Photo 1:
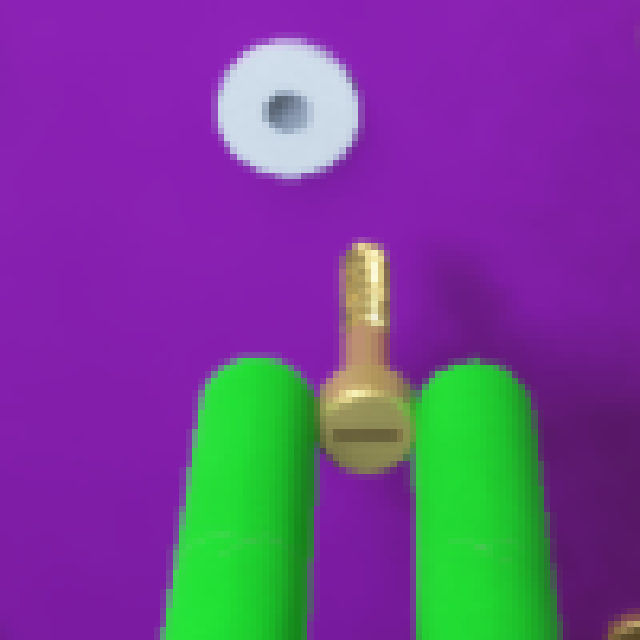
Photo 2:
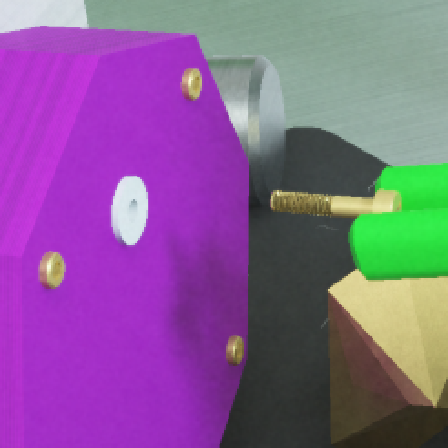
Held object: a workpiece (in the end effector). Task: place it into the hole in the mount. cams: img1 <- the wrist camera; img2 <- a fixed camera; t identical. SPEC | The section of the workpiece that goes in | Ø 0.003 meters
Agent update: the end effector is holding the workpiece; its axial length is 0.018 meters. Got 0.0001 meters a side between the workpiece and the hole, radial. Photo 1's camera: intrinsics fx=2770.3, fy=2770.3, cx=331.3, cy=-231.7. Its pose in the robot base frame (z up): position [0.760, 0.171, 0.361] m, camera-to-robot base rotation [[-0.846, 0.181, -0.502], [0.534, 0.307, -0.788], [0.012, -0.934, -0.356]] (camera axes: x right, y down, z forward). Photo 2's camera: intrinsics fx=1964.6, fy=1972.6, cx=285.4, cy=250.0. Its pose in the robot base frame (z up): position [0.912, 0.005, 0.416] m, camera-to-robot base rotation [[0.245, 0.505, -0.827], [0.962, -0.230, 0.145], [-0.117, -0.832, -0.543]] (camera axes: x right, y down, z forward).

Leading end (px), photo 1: (365, 262)
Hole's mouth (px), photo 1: (288, 112)
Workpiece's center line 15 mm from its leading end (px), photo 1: (366, 402)
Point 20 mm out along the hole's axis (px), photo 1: (276, 264)
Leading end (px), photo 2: (273, 200)
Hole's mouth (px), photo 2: (133, 210)
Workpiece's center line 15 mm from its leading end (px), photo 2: (375, 209)
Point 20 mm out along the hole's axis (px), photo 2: (263, 222)
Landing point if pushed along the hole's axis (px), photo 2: (147, 190)
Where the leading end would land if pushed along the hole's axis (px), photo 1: (368, 114)
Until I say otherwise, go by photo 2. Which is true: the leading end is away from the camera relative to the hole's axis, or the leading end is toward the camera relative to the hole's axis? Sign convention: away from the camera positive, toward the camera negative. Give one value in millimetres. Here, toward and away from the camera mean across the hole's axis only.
4.6
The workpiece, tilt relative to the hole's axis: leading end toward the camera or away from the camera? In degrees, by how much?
Toward, 1 degree
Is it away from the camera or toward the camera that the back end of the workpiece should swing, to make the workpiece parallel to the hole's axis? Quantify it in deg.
Toward, 1 degree
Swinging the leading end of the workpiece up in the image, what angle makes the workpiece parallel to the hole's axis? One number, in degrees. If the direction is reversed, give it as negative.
0
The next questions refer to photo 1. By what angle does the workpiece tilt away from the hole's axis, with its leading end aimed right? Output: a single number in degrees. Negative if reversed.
-1
